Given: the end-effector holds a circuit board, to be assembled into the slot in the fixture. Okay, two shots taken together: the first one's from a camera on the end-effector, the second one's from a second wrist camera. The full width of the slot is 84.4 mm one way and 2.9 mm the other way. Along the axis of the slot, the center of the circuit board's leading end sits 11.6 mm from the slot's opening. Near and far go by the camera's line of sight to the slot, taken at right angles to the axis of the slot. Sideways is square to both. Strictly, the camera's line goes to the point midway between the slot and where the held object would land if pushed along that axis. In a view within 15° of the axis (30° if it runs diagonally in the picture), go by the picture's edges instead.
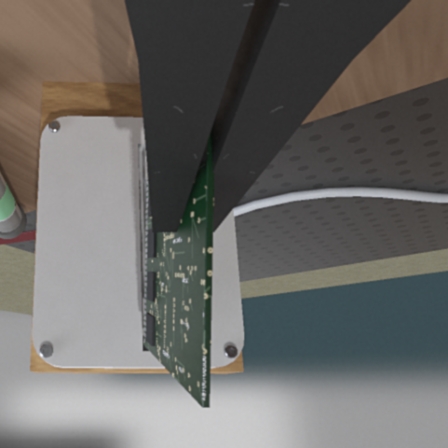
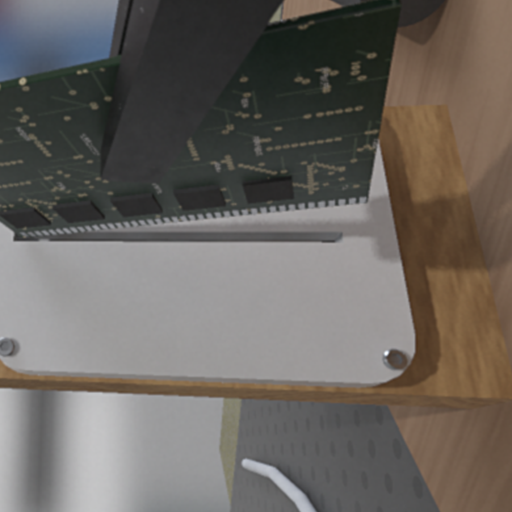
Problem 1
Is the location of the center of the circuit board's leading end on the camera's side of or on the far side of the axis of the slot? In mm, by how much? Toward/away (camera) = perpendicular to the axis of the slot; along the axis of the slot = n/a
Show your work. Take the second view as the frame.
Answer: The second view: leading end at (175, 219), slot at (171, 236)
The first view: leading end at (147, 229), slot at (143, 240)
Let g be the gap along the axis, d the offset away from the second view's camera, and s the offset to the right in the second view
s ≈ 0.1 mm
In the second view it looks 4.4 mm out along the axis: 0.37 g + 0.93 d = 4.4
In the first view it looks 4.1 mm out along the axis: 0.35 g - 0.13 d + 0.93 s = 4.1
Solving: g = 11.5 mm, d = 0.2 mm
So: 0.2 mm to the far side

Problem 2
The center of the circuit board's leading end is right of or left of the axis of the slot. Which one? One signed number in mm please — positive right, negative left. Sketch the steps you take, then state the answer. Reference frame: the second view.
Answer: Leading end at (175, 219), slot at (171, 236)
Gap along the axis ≈ 11.6 mm
Pushed straight in, it lands at (171, 236)
Its miss has a component of 0.3 px right
Scale that way ≈ 3.91 px/mm
Offset = 0.3 / 3.91 = 0.1 mm
So: 0.1

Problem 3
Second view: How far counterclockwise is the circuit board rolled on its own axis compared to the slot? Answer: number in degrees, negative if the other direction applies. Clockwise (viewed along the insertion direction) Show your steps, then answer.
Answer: Across its leading end, its midline runs from (28, 234) to (357, 200)
Matched to the slot, that would run from (28, 234) to (357, 200)
So it's rolled about 0°
So: 0

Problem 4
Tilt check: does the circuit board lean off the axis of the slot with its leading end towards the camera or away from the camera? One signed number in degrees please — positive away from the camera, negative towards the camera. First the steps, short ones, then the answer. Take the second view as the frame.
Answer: Leading end at (175, 219)
50 mm back along its center line: (117, 127)
If it were straight, that would be at (198, 106)
The difference has a component of 26.9 px towards the camera
At about 4.94 px/mm, that's 26.9 / 4.94 = 5.4 mm
Its back end leans asin(5.4 / 50) = 6° that way, so its leading end points away from the camera
So: 6

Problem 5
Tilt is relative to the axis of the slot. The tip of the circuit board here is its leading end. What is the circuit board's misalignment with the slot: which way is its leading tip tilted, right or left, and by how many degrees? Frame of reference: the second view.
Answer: Right, 15 degrees
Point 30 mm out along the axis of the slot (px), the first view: (155, 209)
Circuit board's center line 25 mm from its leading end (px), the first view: (162, 223)
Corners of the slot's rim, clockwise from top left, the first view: (138, 145), (145, 145), (150, 349), (142, 349)
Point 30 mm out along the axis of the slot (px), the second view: (181, 187)
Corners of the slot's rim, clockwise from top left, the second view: (16, 231), (339, 231), (340, 242), (15, 241)
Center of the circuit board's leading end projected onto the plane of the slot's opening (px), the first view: (143, 240)

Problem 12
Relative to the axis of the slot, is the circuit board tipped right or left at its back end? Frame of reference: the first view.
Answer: Right

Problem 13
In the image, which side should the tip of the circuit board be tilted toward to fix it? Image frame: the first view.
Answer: Right
